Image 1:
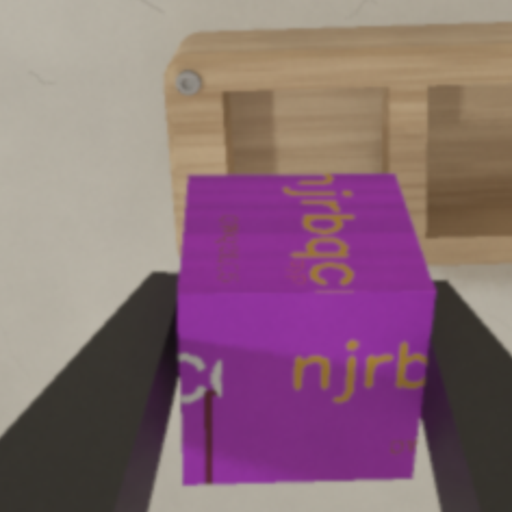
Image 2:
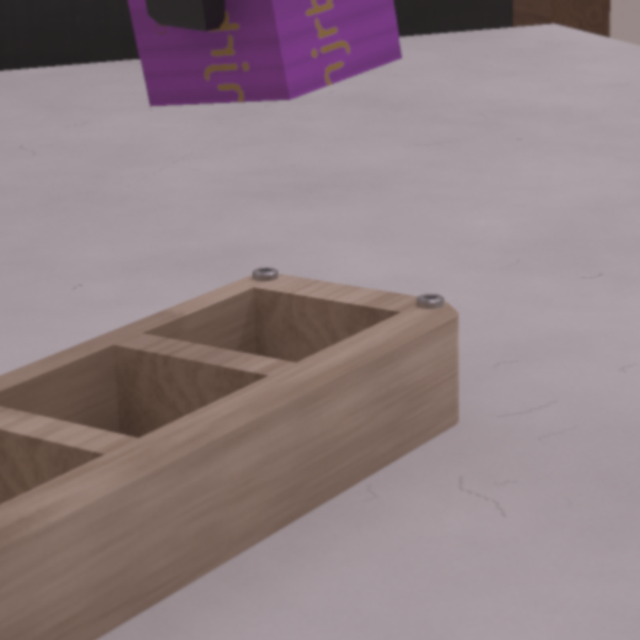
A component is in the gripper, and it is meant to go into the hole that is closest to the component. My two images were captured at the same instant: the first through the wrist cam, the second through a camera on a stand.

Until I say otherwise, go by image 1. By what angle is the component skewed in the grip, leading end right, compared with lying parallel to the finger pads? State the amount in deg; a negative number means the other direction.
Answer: -4.4
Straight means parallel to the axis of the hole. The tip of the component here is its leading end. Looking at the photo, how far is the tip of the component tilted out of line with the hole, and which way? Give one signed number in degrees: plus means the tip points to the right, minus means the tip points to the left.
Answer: -4.0°
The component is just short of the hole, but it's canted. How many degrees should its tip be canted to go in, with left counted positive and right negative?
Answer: -4.0°
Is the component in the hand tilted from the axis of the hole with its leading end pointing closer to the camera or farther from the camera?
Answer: Closer
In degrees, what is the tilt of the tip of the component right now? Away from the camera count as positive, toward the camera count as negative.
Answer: -7.6°
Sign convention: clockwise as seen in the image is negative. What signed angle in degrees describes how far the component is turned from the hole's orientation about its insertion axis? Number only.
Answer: -3.6
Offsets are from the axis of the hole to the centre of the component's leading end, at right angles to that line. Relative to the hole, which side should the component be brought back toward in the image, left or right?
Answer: Right
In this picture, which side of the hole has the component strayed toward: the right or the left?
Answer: It has strayed toward the left.
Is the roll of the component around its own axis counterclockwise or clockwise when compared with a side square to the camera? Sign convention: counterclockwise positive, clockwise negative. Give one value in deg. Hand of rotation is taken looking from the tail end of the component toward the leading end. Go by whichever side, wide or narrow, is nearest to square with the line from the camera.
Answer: -6.8
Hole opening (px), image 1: [307, 167]
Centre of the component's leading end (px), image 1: [289, 261]
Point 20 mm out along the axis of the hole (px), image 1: [308, 204]
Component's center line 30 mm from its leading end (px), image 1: [302, 388]
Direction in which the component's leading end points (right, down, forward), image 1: [-0.07, -0.43, 0.90]
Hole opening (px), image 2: [273, 322]
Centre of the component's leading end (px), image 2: [277, 82]
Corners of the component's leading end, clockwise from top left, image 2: [149, 106], [265, 66], [402, 58], [290, 100]
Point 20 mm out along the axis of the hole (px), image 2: [269, 216]
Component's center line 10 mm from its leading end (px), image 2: [266, 26]
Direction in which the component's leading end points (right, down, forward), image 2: [0.17, 0.94, 0.29]
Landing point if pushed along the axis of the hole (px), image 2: [285, 318]
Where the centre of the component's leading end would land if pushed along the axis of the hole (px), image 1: [291, 166]
